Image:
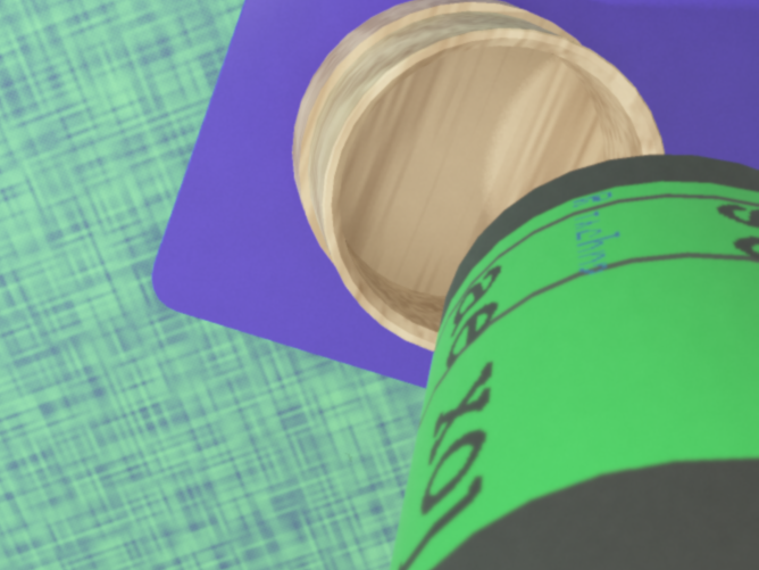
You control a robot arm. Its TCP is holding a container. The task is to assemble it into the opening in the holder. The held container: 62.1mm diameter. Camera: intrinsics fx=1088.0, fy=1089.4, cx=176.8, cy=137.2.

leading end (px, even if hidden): (660, 357)
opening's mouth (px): (495, 200)
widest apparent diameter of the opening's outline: 314 px
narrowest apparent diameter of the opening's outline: 287 px
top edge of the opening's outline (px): (506, 47)
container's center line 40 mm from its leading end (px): (697, 517)
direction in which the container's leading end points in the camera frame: [0.31, -0.25, 0.92]
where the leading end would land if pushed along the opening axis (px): (505, 199)
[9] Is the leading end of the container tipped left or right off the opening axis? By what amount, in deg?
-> right, 18°
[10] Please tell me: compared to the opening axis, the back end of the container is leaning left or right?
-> left
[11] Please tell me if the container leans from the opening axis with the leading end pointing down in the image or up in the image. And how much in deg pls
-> up, 1°
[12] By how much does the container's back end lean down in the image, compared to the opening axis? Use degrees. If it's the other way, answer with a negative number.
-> 1
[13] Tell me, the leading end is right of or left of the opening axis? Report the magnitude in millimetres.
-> right, 2 mm
